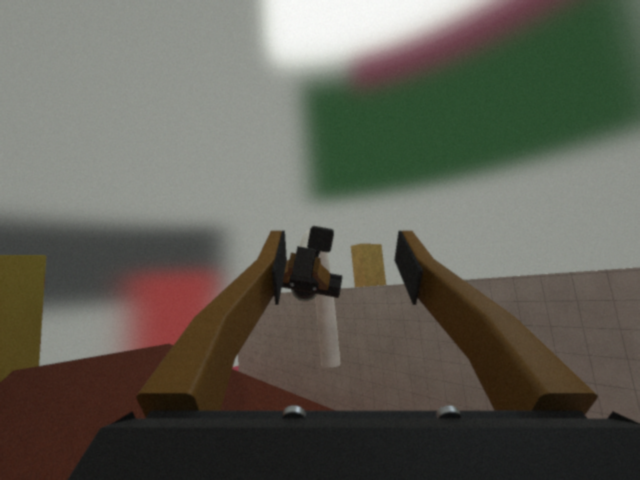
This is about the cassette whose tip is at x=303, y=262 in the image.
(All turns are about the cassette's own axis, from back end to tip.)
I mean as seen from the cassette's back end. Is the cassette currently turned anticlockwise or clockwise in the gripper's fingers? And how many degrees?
0.0°
